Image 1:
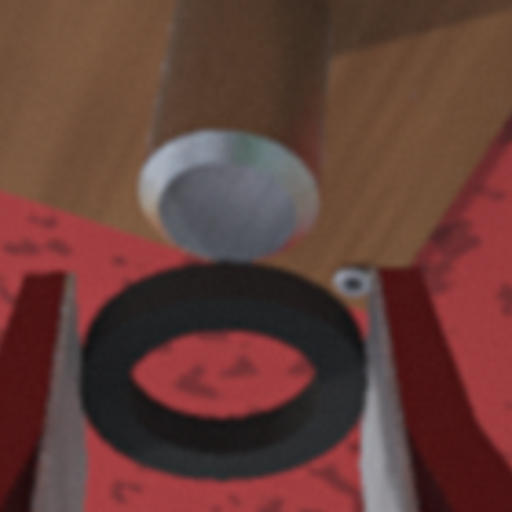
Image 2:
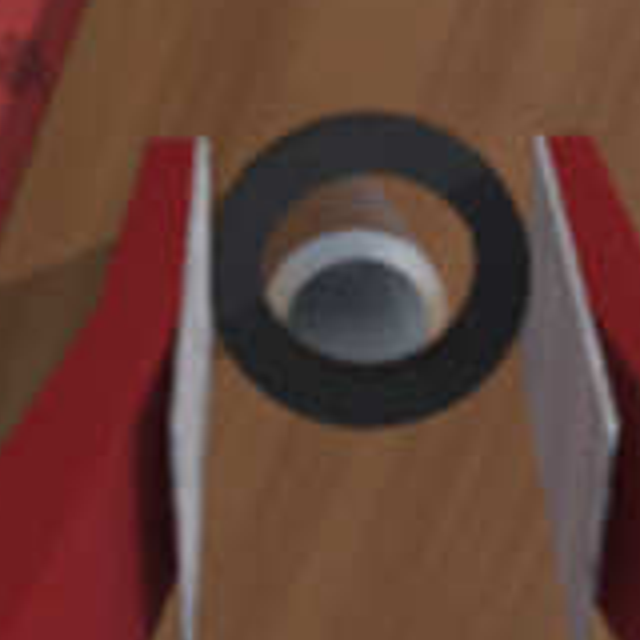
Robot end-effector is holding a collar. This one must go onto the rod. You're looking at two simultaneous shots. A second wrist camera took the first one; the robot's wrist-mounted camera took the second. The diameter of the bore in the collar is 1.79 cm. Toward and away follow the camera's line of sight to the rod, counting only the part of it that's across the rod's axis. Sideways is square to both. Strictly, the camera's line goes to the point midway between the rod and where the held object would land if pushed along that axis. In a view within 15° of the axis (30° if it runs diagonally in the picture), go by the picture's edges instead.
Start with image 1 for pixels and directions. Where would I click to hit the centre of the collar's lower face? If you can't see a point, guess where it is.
(223, 356)
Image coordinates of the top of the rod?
(226, 213)
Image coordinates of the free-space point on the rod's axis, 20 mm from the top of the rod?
(204, 375)
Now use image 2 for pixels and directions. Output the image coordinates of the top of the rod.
(356, 326)
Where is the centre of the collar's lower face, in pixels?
(367, 263)
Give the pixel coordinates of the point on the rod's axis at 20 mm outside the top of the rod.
(392, 403)
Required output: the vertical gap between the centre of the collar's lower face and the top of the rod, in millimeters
10.0 mm
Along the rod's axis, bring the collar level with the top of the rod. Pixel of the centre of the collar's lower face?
(351, 231)
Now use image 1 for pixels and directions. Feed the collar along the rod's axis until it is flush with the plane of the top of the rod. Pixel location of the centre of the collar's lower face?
(233, 279)
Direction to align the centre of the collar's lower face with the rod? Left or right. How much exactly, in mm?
left, 1.5 mm
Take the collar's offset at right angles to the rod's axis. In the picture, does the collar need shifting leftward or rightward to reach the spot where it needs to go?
It needs shifting leftward.
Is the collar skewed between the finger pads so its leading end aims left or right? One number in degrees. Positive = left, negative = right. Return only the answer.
0
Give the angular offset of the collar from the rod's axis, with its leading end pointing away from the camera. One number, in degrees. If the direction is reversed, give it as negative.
1
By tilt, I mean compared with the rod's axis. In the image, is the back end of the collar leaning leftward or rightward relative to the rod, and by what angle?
Rightward, 6°
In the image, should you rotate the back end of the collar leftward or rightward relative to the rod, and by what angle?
Leftward, 6°
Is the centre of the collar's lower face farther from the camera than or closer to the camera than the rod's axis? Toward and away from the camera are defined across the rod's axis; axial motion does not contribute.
farther
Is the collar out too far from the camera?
Yes
